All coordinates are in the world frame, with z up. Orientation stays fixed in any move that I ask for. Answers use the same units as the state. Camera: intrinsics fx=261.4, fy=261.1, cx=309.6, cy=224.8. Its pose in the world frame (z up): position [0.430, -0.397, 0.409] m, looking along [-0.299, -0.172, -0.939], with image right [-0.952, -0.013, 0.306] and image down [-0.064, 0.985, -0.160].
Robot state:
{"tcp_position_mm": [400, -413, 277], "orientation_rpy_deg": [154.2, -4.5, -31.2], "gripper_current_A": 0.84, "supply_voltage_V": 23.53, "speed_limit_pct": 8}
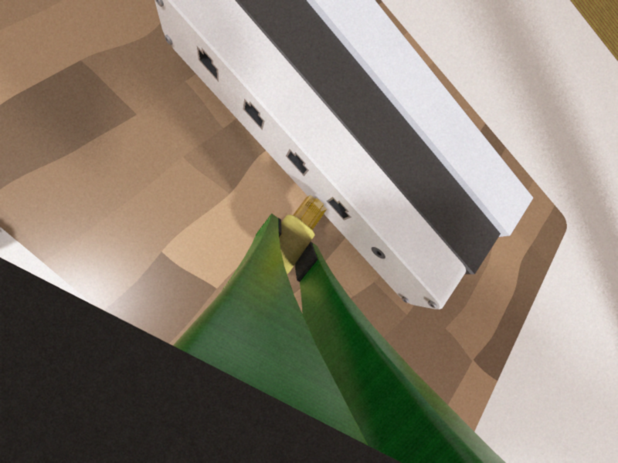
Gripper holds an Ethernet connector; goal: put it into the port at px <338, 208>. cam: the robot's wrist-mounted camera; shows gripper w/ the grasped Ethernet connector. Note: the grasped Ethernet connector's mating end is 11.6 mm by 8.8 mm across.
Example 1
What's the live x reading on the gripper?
400

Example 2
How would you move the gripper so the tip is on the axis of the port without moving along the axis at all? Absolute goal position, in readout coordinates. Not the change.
[393, -406, 285]

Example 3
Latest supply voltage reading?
23.53 V
